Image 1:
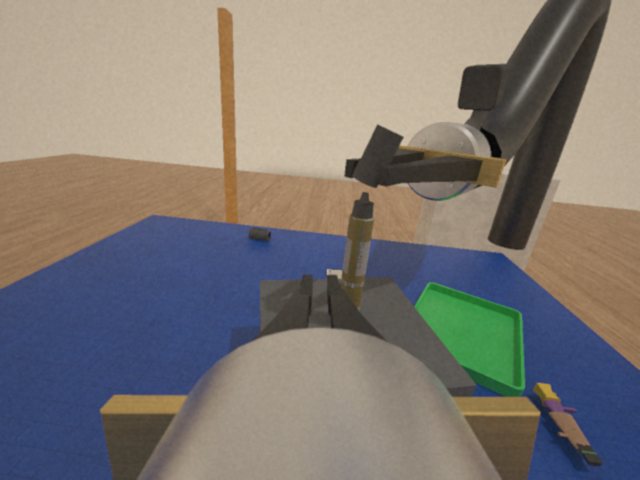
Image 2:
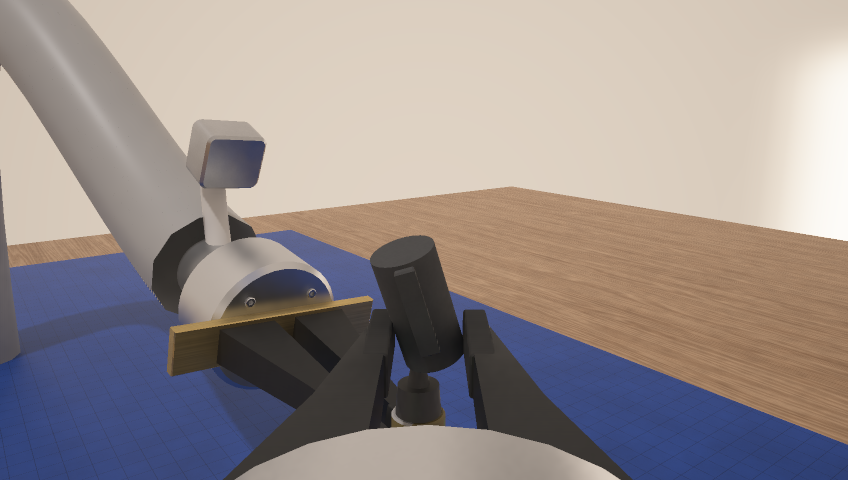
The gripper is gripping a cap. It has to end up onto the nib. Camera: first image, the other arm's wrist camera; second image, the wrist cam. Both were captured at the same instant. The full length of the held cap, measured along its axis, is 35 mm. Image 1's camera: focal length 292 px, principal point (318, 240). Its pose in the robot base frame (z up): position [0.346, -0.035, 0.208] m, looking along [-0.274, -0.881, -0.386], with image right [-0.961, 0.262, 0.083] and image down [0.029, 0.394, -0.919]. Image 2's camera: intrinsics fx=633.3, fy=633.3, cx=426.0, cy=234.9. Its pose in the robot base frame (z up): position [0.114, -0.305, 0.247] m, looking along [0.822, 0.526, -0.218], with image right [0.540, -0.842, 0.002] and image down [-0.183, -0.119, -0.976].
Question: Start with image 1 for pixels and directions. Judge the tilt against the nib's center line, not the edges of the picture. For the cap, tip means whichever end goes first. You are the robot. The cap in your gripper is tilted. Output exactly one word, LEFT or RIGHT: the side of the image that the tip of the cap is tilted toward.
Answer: LEFT

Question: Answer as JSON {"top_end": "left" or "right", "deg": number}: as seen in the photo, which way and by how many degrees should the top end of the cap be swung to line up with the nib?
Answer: {"top_end": "left", "deg": 19}
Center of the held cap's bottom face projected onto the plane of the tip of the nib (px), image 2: (435, 371)
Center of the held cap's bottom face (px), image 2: (435, 353)
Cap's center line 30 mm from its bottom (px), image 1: (386, 138)
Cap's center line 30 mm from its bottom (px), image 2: (406, 266)
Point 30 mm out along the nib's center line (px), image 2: (418, 270)
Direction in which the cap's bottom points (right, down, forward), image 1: [-0.40, 0.83, 0.40]
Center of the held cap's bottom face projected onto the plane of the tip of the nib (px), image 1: (363, 190)
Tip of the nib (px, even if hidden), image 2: (418, 364)
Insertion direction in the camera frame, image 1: [-0.08, 0.92, 0.39]

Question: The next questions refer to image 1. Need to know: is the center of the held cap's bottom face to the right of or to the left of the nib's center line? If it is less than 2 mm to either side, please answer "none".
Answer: none

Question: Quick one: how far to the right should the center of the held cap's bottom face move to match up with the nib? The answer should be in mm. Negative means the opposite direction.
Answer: 1.6

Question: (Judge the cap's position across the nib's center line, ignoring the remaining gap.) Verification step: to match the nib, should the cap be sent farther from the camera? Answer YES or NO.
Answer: NO

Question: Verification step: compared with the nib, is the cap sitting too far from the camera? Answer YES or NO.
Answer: YES
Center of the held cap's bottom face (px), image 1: (364, 181)
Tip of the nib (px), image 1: (365, 192)
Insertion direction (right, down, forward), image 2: [0.00, 0.98, 0.22]
